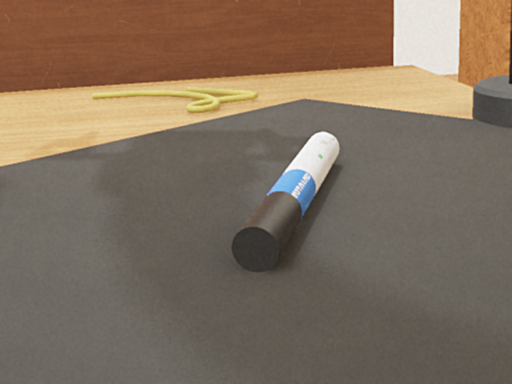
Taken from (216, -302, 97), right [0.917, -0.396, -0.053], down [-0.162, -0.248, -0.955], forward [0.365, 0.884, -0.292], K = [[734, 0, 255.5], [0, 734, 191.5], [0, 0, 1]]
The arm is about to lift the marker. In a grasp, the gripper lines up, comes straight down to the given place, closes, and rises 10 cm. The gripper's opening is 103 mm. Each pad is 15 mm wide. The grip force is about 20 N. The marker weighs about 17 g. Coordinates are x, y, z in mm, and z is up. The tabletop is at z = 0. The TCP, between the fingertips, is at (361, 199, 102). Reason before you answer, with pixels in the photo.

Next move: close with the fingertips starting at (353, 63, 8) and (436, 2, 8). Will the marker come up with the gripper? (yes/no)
Open fingertips: (229, 140) and (423, 140)
Their height above the table: 8 mm
Way in: clear.
Between the pads: nothing. They close 8 mm to the side of it.
Answer: no
